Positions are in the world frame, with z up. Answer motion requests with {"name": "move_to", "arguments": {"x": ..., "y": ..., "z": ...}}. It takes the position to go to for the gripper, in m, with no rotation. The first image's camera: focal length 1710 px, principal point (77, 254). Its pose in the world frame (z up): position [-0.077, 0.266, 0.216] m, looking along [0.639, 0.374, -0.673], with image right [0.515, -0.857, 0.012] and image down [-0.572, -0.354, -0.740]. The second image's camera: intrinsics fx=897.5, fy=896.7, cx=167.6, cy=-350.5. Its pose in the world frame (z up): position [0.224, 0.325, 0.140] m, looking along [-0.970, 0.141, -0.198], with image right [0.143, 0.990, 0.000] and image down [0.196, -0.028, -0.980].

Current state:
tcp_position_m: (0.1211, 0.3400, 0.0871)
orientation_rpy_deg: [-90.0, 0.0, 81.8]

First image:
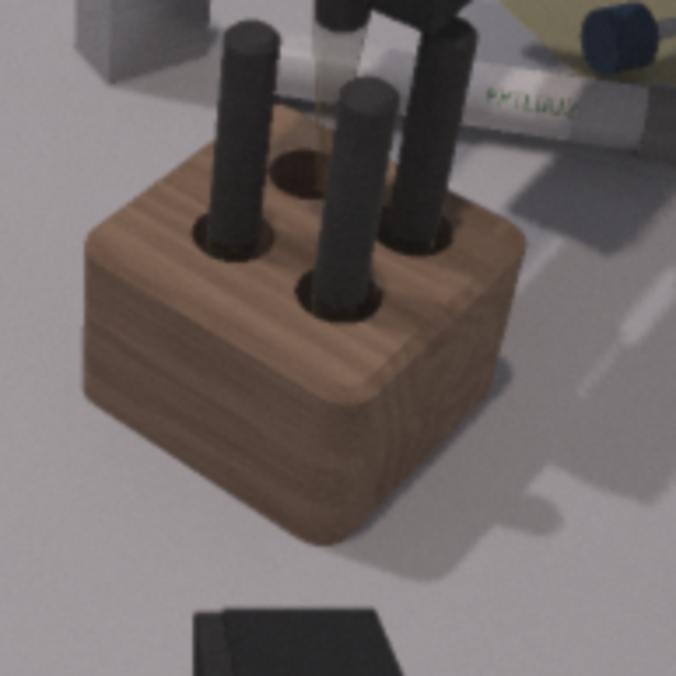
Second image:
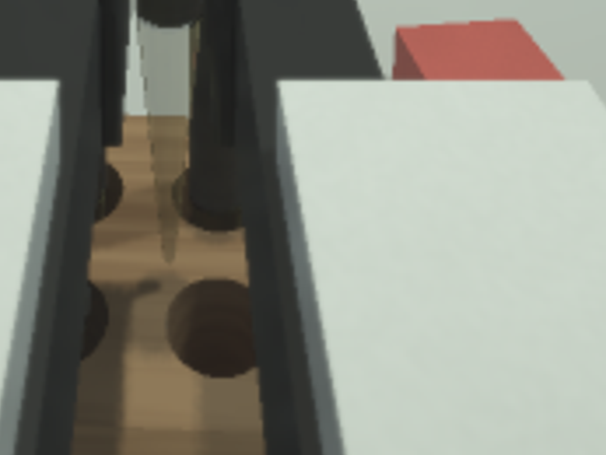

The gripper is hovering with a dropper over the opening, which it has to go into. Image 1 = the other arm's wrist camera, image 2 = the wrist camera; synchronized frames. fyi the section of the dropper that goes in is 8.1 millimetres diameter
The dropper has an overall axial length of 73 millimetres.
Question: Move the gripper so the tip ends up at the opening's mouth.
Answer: {"name": "move_to", "arguments": {"x": 0.1279, "y": 0.3453, "z": 0.0834}}
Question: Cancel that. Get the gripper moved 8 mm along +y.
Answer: {"name": "move_to", "arguments": {"x": 0.1211, "y": 0.3480, "z": 0.0871}}
